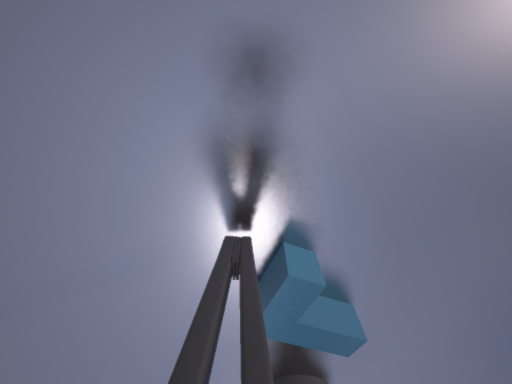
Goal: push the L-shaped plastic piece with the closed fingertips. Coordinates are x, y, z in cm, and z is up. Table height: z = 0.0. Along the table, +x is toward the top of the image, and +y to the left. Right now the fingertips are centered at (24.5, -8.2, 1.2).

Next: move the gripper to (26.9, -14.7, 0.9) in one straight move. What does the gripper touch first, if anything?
Nothing

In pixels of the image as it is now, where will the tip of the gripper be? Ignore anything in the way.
(335, 213)

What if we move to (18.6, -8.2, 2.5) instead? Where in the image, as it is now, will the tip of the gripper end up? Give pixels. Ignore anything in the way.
(239, 314)

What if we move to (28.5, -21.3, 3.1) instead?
(477, 212)
